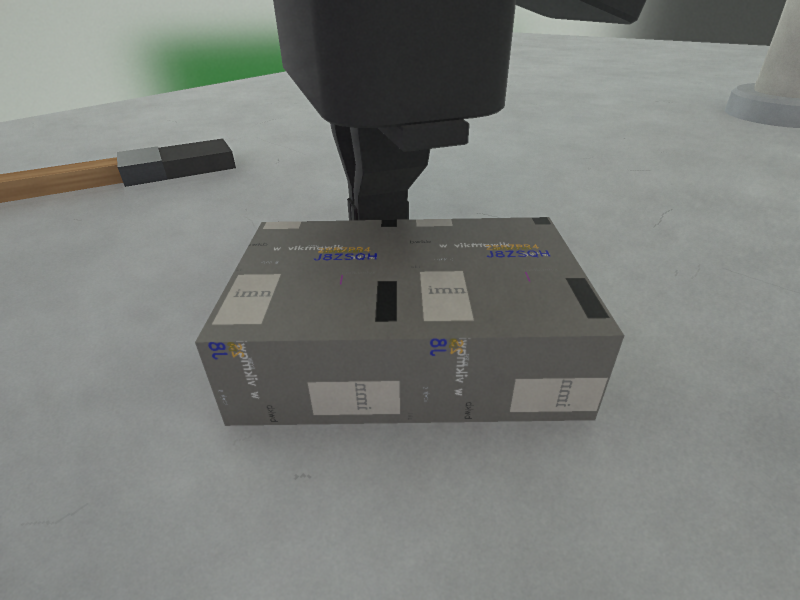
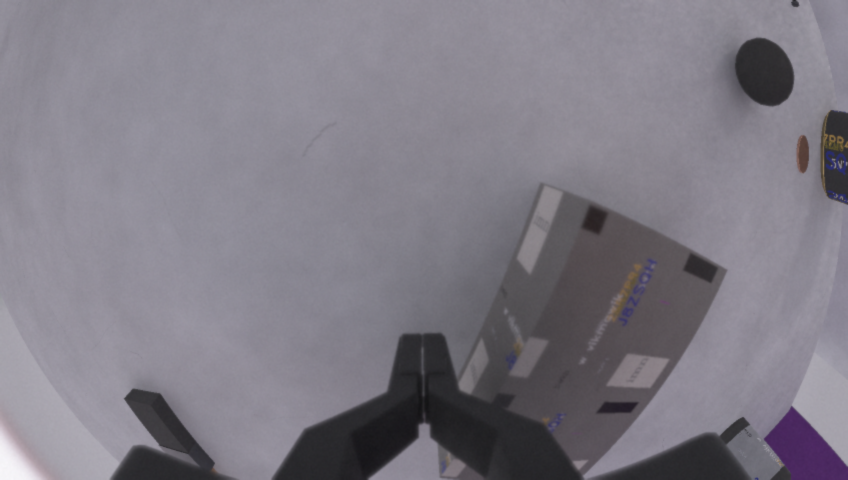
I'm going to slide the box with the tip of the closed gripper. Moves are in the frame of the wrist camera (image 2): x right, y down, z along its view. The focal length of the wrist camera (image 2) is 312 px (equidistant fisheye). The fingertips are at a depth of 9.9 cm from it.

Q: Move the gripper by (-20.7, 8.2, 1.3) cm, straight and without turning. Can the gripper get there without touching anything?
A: Yes

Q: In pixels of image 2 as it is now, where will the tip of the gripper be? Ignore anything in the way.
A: (118, 419)

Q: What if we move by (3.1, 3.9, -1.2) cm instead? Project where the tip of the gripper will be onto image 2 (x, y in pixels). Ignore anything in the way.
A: (510, 465)
